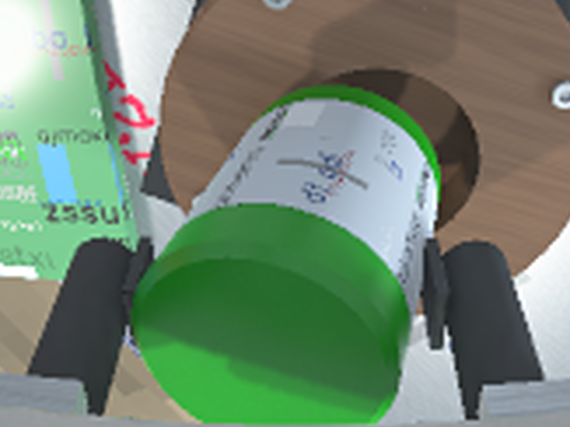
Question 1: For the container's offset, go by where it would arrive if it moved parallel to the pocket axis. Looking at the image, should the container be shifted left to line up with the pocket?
No
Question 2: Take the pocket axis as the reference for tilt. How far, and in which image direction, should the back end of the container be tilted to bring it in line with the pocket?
9° to the right
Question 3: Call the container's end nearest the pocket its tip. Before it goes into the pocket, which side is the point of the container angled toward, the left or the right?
It's angled toward the right.
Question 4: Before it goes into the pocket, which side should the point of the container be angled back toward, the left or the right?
It should be angled back toward the left.
